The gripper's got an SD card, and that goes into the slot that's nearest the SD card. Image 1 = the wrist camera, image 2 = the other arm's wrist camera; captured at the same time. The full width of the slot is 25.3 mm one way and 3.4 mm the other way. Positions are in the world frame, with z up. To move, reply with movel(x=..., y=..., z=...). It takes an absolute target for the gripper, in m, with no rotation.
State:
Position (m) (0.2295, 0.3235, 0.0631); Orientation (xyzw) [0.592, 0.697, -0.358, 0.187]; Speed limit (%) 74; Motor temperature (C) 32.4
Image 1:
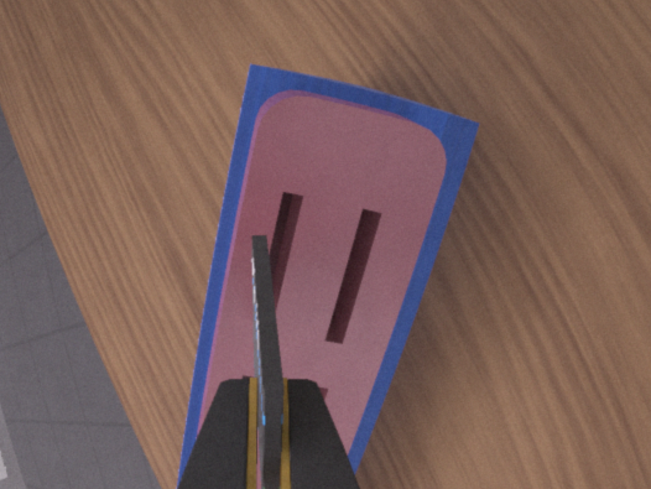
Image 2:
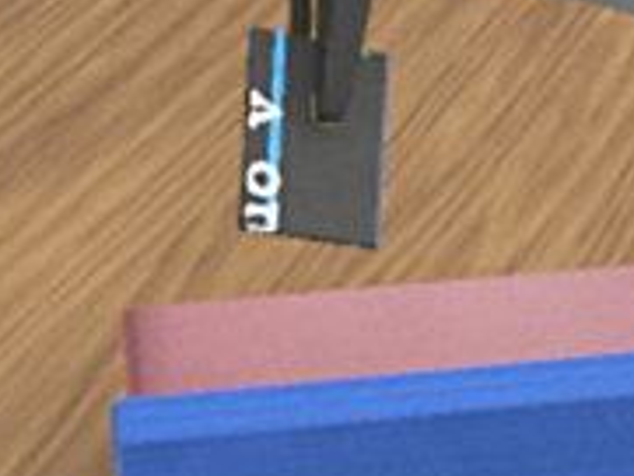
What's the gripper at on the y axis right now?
0.3235

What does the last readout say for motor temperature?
32.4 C
